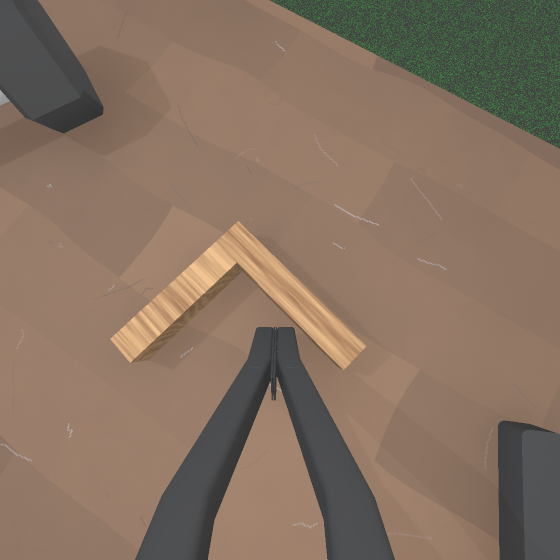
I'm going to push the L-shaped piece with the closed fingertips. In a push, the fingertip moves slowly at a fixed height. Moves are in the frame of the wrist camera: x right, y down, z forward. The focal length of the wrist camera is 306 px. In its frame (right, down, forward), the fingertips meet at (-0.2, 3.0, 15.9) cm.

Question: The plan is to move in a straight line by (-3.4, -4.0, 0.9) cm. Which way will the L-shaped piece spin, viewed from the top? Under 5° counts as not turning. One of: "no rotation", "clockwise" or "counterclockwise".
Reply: no rotation
